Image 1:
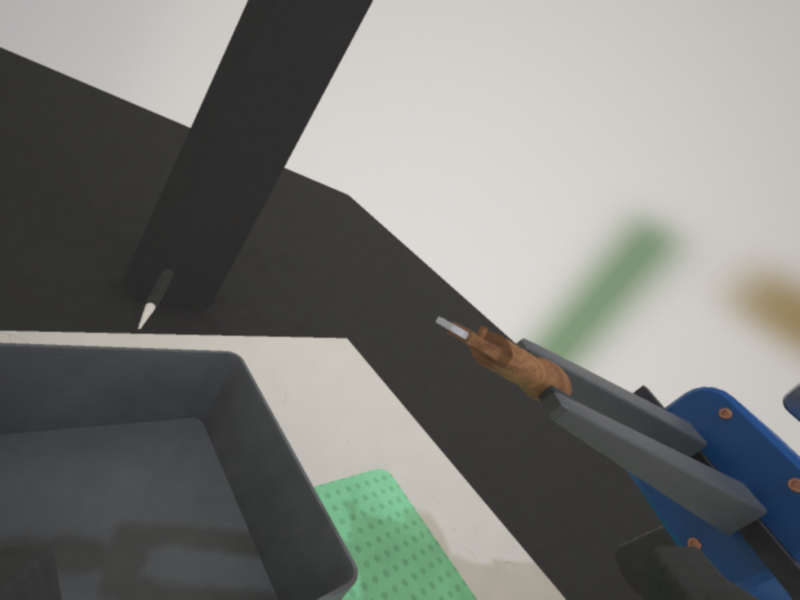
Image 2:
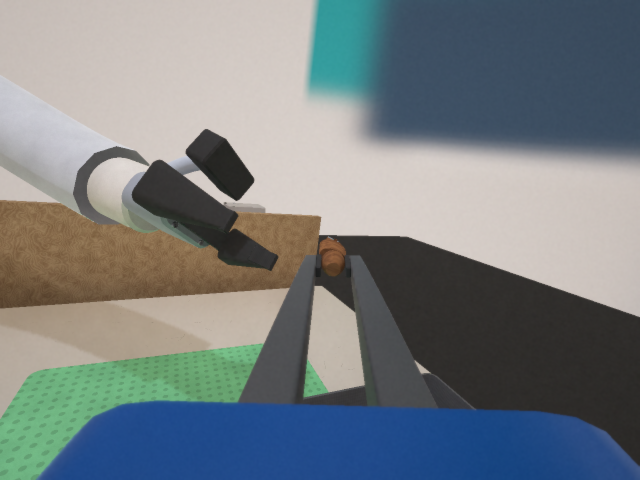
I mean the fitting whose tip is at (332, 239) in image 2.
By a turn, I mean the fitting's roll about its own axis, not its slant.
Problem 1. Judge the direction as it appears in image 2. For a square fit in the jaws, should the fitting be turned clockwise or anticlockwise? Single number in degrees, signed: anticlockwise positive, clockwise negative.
24.6
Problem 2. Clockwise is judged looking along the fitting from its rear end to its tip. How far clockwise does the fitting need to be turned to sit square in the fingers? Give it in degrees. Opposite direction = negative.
-24.6
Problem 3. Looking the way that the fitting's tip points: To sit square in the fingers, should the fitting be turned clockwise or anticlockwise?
anticlockwise
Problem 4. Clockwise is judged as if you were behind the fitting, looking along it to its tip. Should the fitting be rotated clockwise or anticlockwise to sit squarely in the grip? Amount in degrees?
anticlockwise, 24.6 degrees
